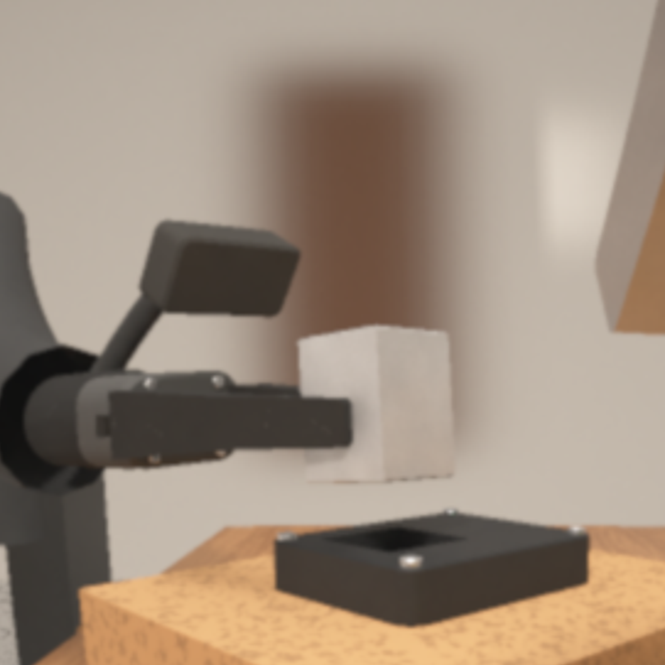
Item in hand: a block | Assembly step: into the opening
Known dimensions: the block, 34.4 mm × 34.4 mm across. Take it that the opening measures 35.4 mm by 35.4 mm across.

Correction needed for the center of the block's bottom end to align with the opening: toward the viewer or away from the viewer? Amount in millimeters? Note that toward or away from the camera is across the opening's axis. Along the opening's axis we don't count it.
Hard to tell from this view: somewhere between 11.0 mm toward and 8.0 mm away. A closer look or another angle would help.

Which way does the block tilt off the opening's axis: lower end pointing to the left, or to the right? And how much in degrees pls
2° right

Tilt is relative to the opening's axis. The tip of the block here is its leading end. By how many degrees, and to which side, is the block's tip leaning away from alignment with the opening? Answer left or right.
2 degrees, right
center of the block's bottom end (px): (380, 479)
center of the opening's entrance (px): (394, 538)

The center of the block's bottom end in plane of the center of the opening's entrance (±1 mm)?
no
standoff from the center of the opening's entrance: 20.0 mm
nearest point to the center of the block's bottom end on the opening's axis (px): (393, 478)
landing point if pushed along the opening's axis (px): (381, 540)
